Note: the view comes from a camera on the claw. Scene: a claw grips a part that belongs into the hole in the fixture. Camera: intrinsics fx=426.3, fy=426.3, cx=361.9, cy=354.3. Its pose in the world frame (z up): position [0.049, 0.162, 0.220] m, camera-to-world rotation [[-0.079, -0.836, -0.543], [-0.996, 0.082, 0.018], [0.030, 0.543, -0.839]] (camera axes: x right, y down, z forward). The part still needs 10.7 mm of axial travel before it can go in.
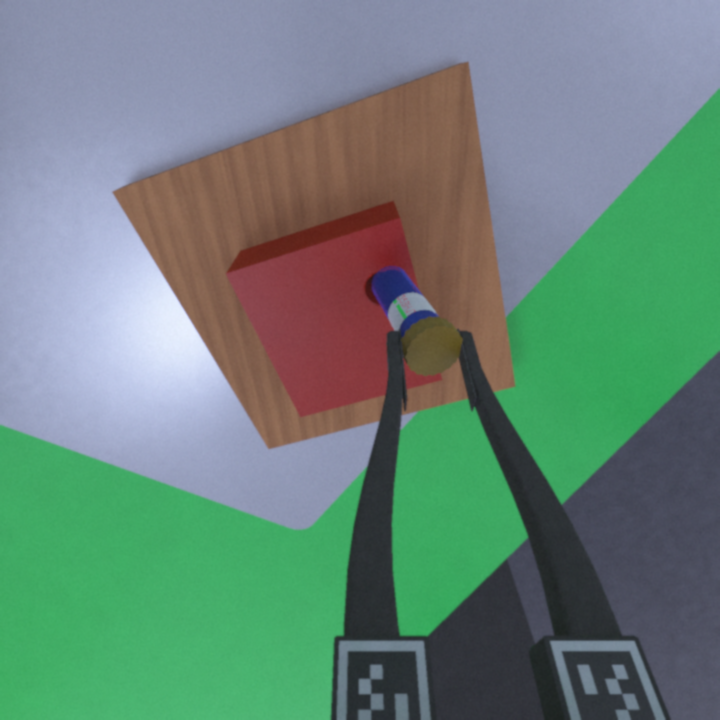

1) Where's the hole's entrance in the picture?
(383, 289)
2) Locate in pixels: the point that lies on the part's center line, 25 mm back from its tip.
(408, 311)
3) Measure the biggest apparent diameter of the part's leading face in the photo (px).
34
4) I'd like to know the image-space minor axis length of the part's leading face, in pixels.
29
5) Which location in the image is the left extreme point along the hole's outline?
(365, 292)
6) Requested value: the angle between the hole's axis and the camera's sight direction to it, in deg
25
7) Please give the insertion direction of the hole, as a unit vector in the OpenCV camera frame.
[-0.03, -0.54, 0.84]
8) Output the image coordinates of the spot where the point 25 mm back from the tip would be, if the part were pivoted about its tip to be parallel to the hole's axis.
(394, 309)
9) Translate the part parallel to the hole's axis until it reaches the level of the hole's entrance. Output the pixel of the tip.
(387, 272)
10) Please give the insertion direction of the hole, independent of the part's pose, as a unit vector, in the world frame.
[0.00, 0.00, -1.00]
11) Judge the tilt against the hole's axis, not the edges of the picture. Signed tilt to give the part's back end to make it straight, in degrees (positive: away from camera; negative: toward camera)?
-4°
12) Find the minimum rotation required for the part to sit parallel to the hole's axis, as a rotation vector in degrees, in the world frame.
[-11, 3, 0]
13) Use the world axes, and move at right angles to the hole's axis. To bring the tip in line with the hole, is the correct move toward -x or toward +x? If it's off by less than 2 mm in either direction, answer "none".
-x
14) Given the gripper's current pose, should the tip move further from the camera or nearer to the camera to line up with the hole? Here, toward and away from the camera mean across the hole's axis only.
further
